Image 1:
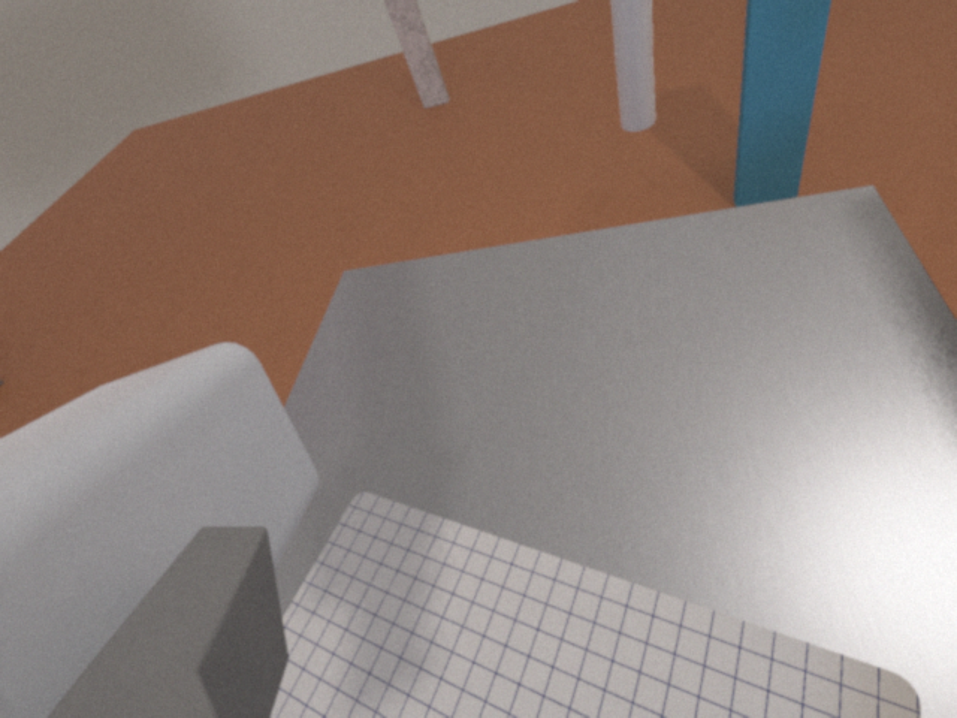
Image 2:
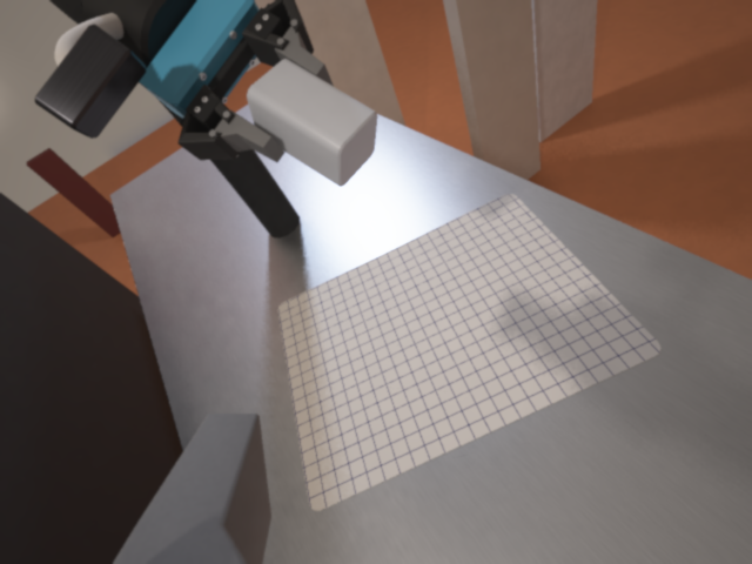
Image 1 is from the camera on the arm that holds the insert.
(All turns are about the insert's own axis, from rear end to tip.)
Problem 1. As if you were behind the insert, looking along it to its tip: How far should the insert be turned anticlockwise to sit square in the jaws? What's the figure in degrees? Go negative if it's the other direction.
-19.4
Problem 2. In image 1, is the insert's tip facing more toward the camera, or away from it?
Away
